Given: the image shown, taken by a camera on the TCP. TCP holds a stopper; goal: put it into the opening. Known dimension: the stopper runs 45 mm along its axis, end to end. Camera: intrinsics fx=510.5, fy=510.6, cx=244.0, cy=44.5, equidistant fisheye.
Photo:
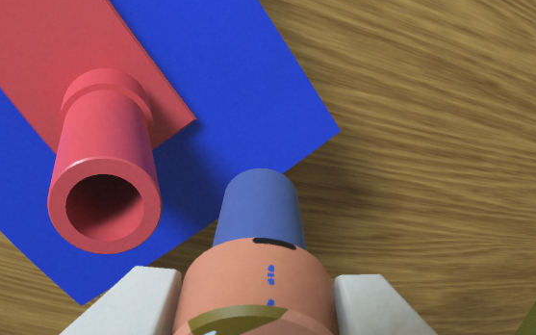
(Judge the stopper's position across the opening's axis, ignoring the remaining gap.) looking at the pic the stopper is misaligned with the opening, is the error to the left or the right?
to the right

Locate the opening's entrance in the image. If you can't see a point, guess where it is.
[104, 208]

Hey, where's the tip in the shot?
[260, 200]

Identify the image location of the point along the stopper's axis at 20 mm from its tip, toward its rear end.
[258, 259]

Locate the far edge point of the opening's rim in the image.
[115, 240]

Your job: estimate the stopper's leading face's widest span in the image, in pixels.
74

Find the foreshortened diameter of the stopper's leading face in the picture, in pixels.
62

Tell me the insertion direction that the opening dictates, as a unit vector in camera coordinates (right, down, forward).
[-0.24, -0.22, 0.94]

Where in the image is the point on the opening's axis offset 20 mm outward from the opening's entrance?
[105, 263]

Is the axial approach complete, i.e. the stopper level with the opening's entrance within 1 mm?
no

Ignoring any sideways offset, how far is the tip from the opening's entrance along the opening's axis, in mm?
9 mm

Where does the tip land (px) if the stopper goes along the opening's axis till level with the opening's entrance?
[249, 180]
